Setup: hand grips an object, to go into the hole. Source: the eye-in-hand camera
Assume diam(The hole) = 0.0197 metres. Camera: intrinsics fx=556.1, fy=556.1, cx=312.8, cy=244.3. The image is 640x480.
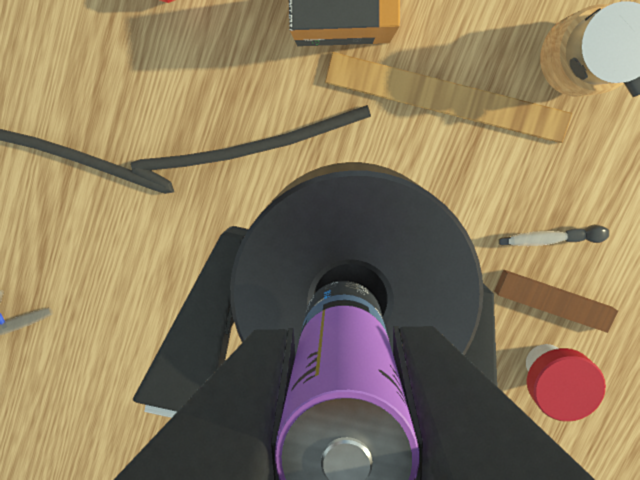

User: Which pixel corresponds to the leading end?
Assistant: (343, 317)

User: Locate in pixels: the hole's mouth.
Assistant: (350, 301)

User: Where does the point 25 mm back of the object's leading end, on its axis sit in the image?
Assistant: (344, 352)

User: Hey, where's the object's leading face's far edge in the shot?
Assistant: (345, 354)

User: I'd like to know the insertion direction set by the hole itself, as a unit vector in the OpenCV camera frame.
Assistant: [0.04, -0.20, 0.98]

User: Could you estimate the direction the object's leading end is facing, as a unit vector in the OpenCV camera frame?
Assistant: [0.05, -0.15, 0.99]

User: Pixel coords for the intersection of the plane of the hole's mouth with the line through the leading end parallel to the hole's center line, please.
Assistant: (342, 302)

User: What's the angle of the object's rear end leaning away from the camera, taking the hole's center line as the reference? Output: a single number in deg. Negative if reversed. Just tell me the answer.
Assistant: -3

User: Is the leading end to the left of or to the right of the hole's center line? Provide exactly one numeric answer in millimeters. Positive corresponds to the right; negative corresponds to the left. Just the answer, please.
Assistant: -2.1

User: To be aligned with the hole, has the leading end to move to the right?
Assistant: yes

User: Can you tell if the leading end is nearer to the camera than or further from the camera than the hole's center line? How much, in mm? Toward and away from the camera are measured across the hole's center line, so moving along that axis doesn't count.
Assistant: 0.2 mm further

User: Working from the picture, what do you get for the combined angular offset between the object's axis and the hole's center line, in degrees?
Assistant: 3
